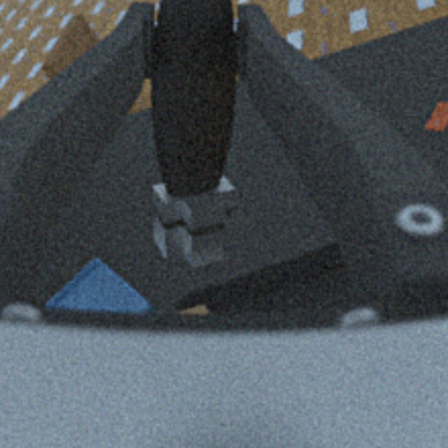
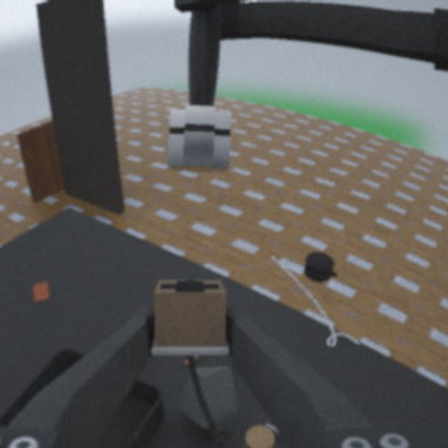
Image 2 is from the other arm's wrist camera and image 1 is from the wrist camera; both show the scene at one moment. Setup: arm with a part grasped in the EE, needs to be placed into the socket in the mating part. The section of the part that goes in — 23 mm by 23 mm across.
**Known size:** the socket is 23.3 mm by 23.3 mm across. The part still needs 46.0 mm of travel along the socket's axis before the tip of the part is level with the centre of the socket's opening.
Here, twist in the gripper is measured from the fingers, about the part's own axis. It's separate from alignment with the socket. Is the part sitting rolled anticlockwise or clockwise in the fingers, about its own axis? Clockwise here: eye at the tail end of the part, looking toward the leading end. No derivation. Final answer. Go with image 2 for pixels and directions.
anticlockwise

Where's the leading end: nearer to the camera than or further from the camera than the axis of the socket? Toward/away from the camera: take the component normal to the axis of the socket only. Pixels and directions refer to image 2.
further

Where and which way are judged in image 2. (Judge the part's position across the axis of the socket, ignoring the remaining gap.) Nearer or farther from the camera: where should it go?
nearer

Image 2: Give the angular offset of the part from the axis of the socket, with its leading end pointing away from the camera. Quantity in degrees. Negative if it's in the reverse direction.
-1.2

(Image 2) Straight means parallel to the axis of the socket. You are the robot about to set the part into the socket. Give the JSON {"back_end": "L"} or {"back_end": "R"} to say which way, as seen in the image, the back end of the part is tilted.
{"back_end": "R"}

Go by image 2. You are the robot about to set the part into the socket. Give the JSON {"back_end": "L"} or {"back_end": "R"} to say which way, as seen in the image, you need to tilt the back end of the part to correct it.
{"back_end": "L"}

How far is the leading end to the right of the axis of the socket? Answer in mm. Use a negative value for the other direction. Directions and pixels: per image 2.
3.2

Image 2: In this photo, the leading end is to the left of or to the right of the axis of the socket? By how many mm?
right, 3.2 mm
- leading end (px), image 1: (192, 243)
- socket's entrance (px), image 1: (186, 335)
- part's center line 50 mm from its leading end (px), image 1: (194, 109)
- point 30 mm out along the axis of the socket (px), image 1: (183, 276)
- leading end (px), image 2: (198, 169)
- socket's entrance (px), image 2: (190, 286)
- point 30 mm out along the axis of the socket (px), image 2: (190, 209)
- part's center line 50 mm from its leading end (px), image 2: (204, 51)
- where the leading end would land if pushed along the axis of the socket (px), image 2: (198, 284)
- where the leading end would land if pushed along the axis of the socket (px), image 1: (196, 338)
